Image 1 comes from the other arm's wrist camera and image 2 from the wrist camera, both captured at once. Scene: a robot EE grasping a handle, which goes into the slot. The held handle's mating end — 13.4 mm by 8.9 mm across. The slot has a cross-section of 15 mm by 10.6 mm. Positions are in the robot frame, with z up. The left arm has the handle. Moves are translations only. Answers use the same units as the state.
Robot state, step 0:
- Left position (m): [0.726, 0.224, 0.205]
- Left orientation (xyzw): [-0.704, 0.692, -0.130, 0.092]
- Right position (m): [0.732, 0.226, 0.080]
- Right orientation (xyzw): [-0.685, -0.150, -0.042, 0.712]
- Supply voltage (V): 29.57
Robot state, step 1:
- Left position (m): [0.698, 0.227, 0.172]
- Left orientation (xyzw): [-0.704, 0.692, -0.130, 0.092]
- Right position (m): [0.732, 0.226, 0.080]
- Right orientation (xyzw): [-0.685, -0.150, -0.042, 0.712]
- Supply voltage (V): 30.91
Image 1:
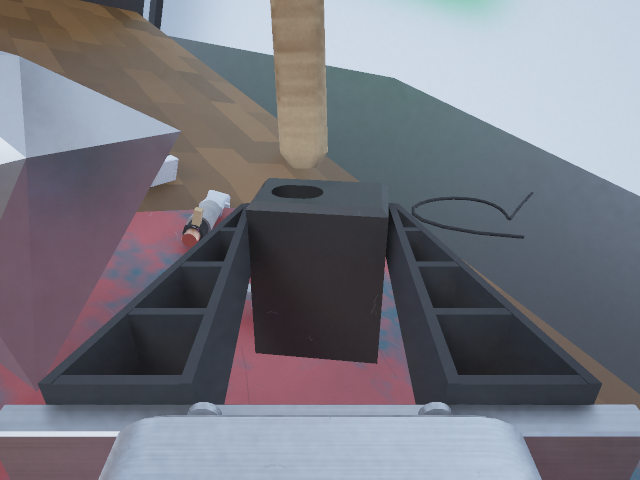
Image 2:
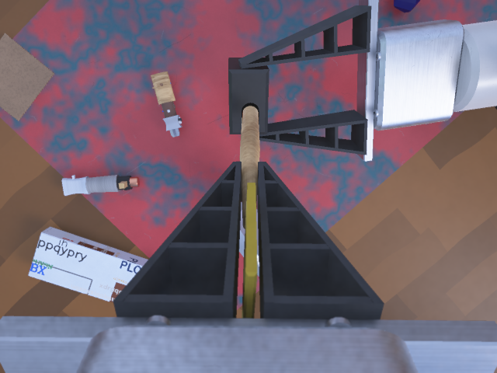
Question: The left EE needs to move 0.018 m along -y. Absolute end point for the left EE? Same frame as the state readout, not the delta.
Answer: [0.698, 0.209, 0.172]

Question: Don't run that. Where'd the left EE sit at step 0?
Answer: [0.726, 0.224, 0.205]

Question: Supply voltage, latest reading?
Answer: 30.91 V
